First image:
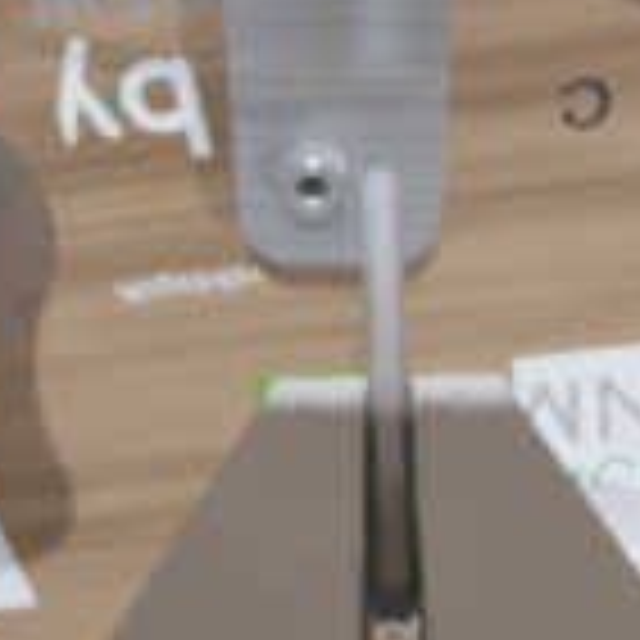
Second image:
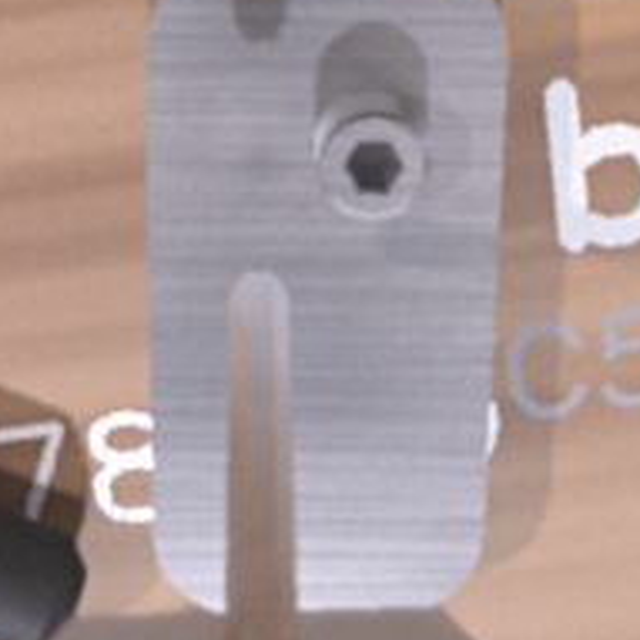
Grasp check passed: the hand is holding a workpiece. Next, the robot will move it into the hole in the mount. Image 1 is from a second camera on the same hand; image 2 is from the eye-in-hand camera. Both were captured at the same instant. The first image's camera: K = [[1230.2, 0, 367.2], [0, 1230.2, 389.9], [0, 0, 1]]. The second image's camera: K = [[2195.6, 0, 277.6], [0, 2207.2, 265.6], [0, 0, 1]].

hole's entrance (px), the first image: (312, 190)
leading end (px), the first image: (380, 182)
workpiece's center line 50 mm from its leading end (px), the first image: (390, 472)
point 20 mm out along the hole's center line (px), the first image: (306, 292)
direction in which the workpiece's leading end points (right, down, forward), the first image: [-0.01, -0.57, 0.82]
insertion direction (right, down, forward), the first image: [0.00, -0.65, 0.76]
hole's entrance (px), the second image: (373, 167)
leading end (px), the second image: (258, 293)
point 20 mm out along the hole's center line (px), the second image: (392, 283)
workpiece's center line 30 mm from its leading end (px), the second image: (261, 570)
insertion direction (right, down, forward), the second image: [-0.02, -0.38, 0.92]
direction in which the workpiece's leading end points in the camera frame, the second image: [-0.01, -0.47, 0.88]
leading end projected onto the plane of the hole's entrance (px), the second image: (258, 247)
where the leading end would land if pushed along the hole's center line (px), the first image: (379, 146)

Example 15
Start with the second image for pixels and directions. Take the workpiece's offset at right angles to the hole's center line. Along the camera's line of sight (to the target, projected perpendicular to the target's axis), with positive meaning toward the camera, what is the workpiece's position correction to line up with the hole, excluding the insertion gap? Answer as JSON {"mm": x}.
{"mm": 5}

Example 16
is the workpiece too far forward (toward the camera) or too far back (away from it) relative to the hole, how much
too far back, 5 mm

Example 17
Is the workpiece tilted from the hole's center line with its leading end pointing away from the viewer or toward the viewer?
toward

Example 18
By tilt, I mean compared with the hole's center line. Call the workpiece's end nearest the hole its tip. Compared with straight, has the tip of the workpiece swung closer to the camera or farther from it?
closer
